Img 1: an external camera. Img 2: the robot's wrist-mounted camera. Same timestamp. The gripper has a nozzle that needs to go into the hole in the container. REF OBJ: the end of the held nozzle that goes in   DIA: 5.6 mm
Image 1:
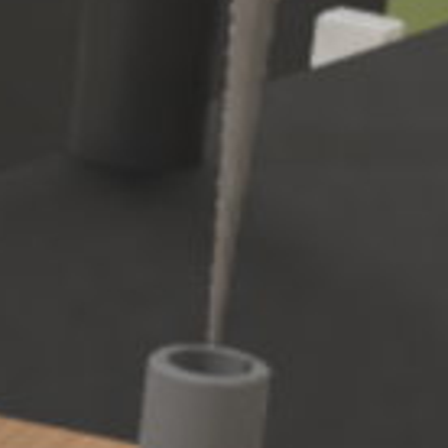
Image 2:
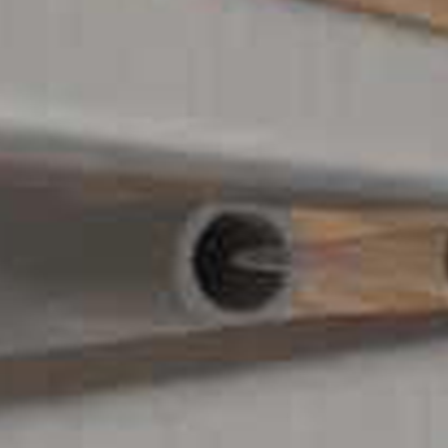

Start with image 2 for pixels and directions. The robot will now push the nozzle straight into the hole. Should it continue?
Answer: Yes. It's lined up and straight, so push it straight in.
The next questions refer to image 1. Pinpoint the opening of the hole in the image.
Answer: [210, 362]
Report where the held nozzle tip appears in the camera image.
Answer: [212, 348]
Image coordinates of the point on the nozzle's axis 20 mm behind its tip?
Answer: [234, 166]
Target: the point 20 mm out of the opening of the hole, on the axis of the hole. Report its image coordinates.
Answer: [232, 181]
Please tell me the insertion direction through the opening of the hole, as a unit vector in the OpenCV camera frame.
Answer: [-0.12, 0.90, 0.41]
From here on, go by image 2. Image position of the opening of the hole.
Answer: [241, 261]
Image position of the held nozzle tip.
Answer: [236, 259]
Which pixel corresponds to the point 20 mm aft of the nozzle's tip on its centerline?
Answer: [321, 258]
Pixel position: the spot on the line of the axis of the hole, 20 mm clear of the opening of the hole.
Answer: [328, 261]
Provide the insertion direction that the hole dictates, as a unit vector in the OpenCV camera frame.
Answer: [-0.50, 0.01, 0.87]
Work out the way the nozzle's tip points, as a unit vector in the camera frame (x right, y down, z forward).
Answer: [-0.48, 0.01, 0.87]
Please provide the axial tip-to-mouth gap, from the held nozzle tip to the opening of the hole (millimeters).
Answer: 1
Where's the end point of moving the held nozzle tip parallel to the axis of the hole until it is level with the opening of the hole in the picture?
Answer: [231, 259]
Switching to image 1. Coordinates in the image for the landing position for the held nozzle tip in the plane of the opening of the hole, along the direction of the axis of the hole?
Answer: [211, 360]
